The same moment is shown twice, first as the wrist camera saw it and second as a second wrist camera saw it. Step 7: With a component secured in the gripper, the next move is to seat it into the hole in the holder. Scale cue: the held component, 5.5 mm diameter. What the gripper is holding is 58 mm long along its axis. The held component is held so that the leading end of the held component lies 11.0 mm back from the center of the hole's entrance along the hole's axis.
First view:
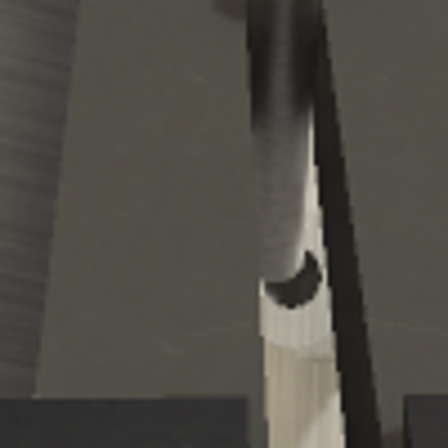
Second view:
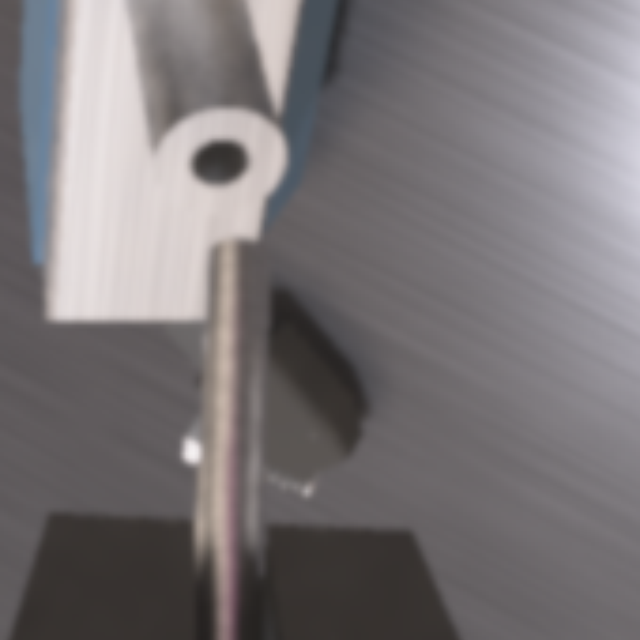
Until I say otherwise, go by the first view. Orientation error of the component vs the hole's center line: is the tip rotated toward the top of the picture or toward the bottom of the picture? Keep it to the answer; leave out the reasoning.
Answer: Down
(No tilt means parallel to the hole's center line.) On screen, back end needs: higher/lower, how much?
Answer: Lower, 16°
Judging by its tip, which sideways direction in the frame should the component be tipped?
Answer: Right
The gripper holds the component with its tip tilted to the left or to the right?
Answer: The tip is tilted to the left.
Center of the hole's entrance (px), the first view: (291, 276)
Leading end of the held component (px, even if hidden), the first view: (272, 256)
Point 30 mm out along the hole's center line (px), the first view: (244, 244)
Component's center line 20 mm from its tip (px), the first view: (276, 162)
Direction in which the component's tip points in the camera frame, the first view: [0.03, 0.58, 0.82]
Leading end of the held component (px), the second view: (239, 248)
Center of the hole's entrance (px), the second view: (220, 162)
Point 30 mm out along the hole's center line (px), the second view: (269, 396)
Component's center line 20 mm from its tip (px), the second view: (232, 452)
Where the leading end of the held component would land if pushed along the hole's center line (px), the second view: (222, 169)
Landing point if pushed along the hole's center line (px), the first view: (288, 267)
